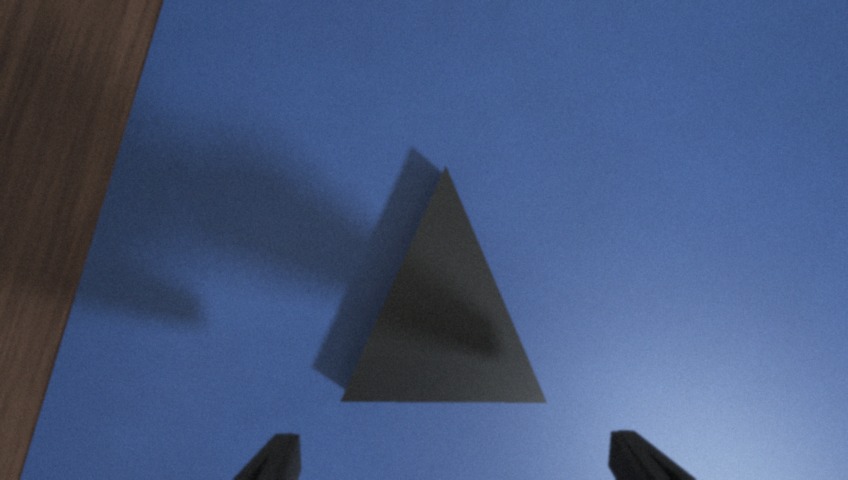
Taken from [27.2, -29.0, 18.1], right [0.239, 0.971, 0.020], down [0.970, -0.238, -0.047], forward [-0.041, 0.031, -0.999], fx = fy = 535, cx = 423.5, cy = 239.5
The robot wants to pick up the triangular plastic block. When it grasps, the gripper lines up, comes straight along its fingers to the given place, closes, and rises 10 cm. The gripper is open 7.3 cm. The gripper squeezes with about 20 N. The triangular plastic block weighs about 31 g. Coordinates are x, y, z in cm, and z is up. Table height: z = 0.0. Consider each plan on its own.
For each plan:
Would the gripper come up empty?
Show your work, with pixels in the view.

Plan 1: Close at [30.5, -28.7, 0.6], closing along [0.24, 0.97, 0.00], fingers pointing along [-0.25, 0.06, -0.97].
Open fingertips: [330, 363] and [556, 362]
Their height above the table: 0.6 cm
Way in: clear.
The fingers overlap it by 1.0 cm from their tips.
Width at the pads: 5.9 cm
Once gripped, the pads press on it about 25° from head-on.
Weight: about 31 g
Center of mass: [443, 319]
The pads can hold that.
Answer: No.

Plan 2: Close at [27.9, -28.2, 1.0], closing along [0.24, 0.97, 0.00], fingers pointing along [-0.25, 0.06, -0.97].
Open fingertips: [328, 281] and [557, 280]
Their height above the table: 1.0 cm
Way in: clear.
The fingers overlap it by 0.6 cm from their tips.
Width at the pads: 3.6 cm
Once gripped, the pads press on it about 25° from head-on.
Weight: about 31 g
Center of mass: [443, 319]
The pads can hold that.
Answer: No.

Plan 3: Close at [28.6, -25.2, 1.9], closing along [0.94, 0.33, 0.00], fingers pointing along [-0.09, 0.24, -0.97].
Open fingertips: [477, 179] and [610, 382]
Their height above the table: 1.9 cm
Way in: clear.
Between the pads: nothing. They close 1.3 cm to the side of it.
Answer: Yes.
